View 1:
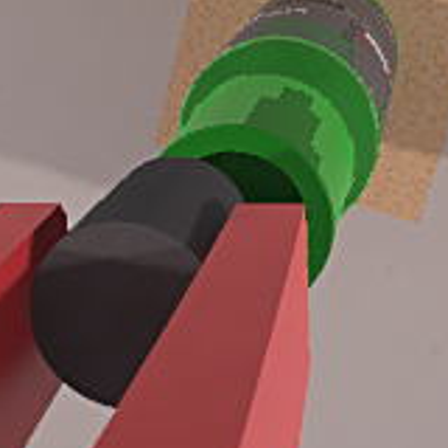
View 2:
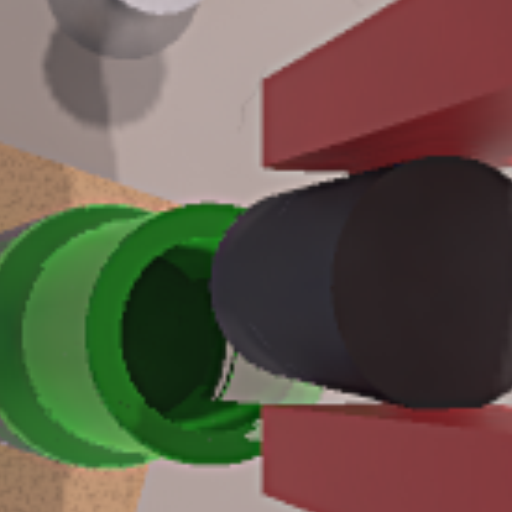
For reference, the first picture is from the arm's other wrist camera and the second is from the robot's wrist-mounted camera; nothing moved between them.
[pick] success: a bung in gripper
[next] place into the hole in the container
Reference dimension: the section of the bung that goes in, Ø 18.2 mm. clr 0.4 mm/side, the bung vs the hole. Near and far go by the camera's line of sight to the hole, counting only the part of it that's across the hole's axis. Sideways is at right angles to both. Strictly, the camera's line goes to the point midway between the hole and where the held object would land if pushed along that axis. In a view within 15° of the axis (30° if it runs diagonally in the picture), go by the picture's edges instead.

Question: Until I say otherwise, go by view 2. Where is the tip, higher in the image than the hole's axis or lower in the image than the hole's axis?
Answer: higher
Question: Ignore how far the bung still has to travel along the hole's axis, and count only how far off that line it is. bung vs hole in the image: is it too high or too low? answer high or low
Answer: high
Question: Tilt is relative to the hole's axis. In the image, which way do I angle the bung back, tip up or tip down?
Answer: Tip down
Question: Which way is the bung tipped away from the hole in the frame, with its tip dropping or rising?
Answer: rising
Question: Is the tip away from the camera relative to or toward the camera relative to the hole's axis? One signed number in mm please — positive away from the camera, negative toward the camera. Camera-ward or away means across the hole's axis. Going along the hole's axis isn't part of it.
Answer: 4.1
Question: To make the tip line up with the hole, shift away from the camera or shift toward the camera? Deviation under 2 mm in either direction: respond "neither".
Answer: toward
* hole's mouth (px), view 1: [234, 223]
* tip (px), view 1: [178, 225]
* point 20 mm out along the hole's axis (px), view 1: [204, 282]
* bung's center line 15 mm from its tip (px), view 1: [153, 269]
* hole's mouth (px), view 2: [214, 334]
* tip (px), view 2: [298, 284]
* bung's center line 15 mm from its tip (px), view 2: [369, 284]
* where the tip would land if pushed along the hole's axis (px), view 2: [252, 289]
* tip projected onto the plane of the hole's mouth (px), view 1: [198, 194]
